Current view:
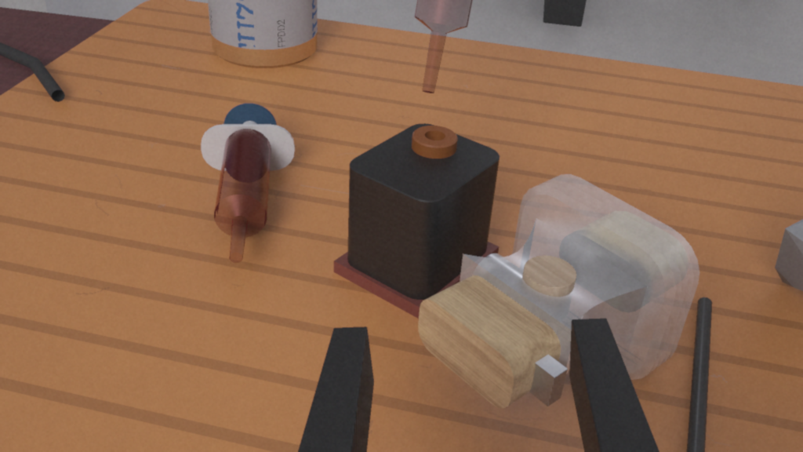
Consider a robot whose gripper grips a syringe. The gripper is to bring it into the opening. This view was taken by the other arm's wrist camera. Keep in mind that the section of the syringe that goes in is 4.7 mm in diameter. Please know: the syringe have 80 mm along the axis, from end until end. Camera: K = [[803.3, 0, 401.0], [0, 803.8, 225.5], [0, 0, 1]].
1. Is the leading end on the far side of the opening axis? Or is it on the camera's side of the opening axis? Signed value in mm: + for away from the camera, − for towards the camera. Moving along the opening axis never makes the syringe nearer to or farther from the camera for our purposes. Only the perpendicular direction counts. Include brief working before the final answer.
Leading end at [428, 91], opening at [435, 135]
Gap along the axis ≈ 4.0 mm
Pushed straight in, it lands at [427, 103]
Its miss has a component of 30.8 px away from the camera
Scale that way ≈ 1.54 px/mm
Offset = 30.8 / 1.54 = 20.0 mm
So: 20.0
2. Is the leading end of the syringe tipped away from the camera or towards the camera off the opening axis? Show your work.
If it were straight, the syringe would be seen about 65° from end-on
It's seen about 81° from end-on
Its back end leans 81 - 65 = 16° away from the camera, so its leading end points towards the camera
So: Towards
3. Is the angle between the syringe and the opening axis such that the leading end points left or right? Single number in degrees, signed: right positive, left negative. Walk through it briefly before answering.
Leading end at [428, 91]
20 mm back along its center line: [440, 25]
If it were straight, that would be at [433, 29]
The difference has a component of 6.8 px right
At about 3.4 px/mm, that's 6.8 / 3.4 = 2.0 mm
Its back end leans asin(2.0 / 20) = 6° that way, so its leading end points left
So: -6
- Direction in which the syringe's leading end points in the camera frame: [-0.17, 0.93, 0.33]
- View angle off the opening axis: 62 degrees
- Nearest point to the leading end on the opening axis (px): [436, 122]
